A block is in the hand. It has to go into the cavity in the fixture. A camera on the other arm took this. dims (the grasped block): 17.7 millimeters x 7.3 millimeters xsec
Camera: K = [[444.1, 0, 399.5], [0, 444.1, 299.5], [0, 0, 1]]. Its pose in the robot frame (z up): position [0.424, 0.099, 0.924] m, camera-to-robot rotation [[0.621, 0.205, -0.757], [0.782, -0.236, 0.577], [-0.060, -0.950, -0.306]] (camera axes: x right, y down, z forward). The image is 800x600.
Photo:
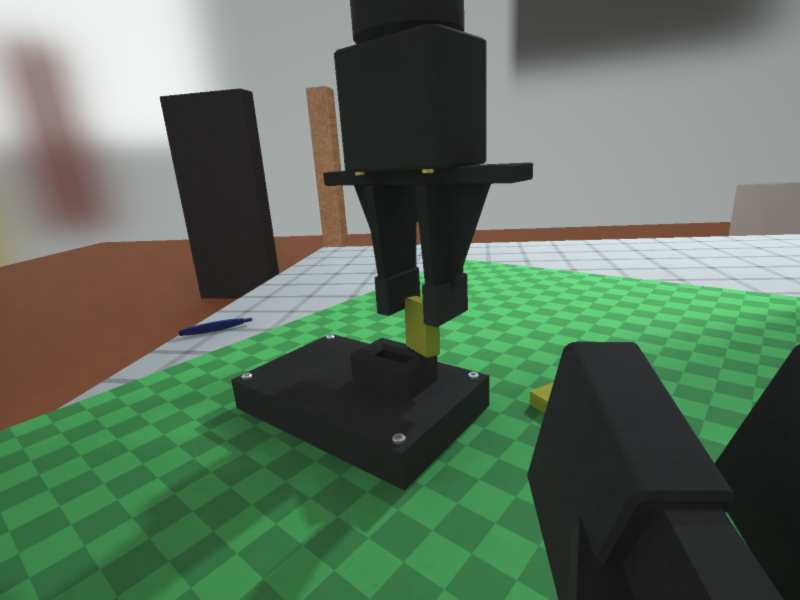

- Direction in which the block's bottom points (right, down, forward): [0.04, 0.96, 0.27]
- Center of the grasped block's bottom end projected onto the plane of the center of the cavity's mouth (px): [422, 352]
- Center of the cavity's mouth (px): [393, 353]
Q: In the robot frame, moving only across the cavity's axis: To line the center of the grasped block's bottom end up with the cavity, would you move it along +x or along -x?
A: -x
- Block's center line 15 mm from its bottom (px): [421, 320]
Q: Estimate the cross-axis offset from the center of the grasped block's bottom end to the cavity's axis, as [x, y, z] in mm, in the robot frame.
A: [-9.1, -10.3, 0.0]
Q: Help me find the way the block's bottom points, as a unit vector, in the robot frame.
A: [0.02, -0.04, -1.00]
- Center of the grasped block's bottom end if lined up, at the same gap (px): [393, 352]
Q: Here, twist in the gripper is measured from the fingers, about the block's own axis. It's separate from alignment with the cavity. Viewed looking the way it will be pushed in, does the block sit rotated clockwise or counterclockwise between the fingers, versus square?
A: clockwise
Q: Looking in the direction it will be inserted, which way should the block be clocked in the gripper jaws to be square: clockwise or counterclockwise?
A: Counterclockwise
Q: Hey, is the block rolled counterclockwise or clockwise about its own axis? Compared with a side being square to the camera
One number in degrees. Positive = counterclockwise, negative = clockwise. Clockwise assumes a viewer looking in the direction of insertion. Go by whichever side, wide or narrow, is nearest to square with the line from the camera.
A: 32
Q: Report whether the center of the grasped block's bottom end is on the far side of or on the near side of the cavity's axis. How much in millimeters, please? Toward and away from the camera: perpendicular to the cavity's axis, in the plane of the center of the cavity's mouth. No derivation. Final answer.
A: 0.9 mm to the near side
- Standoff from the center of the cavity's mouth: 0.5 mm
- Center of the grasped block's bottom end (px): [422, 351]
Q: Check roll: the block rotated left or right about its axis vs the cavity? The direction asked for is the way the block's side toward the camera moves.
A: Left
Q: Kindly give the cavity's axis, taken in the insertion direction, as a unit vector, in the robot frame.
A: [0.00, 0.00, -1.00]
